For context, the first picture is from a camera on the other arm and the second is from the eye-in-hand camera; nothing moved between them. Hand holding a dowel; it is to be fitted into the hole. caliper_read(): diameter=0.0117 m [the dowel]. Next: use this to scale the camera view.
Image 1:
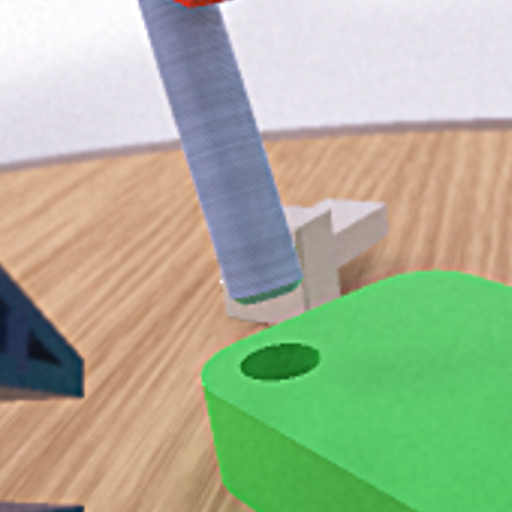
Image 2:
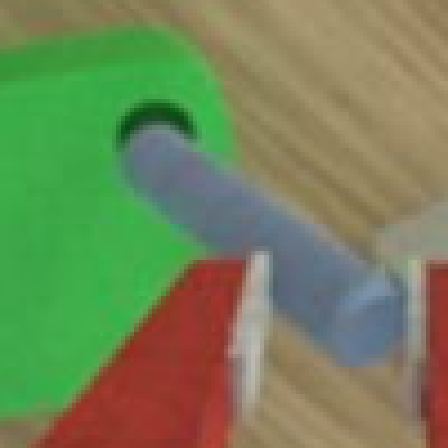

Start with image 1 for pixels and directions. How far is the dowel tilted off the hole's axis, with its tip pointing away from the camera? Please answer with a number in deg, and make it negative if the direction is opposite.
-15.5
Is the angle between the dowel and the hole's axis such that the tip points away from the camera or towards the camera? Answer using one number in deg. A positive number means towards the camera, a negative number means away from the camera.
15.5
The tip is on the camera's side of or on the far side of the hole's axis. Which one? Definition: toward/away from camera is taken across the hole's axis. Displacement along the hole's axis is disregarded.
Camera's side
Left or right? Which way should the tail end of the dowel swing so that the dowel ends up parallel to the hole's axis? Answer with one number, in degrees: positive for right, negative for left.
8.3
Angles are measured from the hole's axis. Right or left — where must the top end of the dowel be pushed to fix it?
It must be pushed to the right.
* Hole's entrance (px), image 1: [280, 361]
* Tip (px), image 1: [269, 296]
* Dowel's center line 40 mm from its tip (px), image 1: [191, 45]
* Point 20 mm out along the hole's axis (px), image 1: [262, 243]
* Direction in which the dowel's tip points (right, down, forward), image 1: [0.29, 0.92, 0.28]
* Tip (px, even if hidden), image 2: [149, 158]
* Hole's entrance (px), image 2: [156, 138]
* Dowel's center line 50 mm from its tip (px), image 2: [318, 287]
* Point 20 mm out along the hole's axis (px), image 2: [173, 185]
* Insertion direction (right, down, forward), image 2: [-0.23, -0.41, 0.88]
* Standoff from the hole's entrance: 12.6 mm
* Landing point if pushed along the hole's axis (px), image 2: [140, 130]
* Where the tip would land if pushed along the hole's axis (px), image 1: [280, 369]
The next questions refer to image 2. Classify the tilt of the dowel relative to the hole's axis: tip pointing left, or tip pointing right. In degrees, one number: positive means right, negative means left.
-16.9
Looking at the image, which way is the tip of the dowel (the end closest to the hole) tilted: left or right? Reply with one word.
left
